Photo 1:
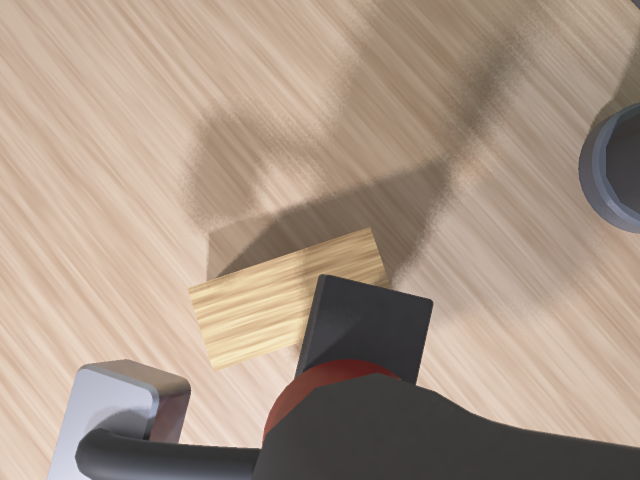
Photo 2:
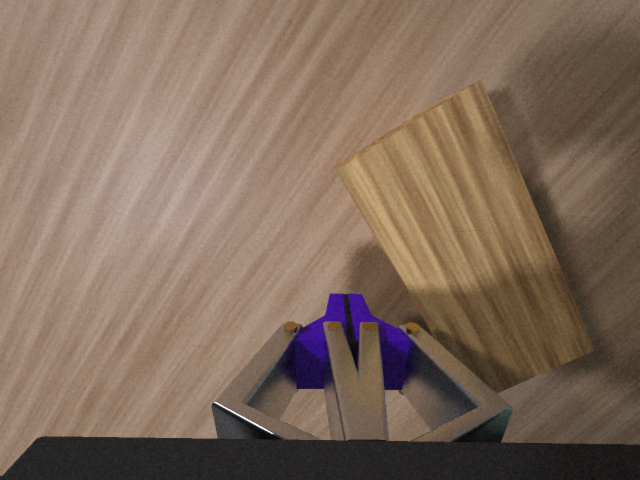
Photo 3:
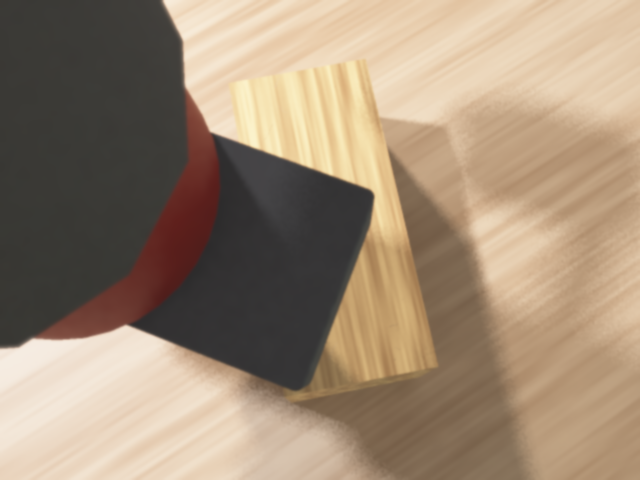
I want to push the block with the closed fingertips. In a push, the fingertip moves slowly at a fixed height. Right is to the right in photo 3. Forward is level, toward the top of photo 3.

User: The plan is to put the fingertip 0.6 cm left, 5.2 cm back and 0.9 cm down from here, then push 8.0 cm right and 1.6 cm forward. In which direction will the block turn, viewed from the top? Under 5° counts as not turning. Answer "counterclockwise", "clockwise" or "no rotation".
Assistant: counterclockwise
